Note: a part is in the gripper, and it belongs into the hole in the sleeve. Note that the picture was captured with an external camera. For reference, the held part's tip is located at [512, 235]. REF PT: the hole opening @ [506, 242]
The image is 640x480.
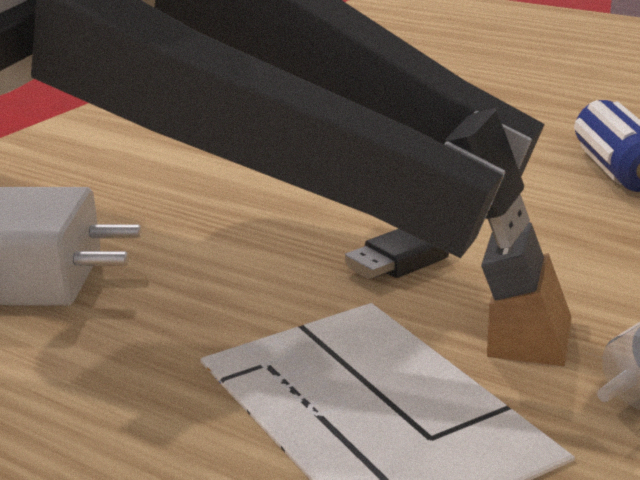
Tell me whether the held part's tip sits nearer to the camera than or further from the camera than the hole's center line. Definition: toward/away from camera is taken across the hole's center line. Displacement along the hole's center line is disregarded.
nearer
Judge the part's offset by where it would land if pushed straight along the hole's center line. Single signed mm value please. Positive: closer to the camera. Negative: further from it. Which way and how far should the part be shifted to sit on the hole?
-23
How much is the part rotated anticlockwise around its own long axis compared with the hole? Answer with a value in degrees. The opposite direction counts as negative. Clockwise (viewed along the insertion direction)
-14.2
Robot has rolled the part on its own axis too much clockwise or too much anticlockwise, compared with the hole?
clockwise
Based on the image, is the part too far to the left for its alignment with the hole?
No
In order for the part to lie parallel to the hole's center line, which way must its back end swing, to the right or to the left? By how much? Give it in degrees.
0.0 degrees
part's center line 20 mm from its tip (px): [486, 163]
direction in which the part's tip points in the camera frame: [0.38, 0.87, 0.32]
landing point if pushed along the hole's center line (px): [526, 271]
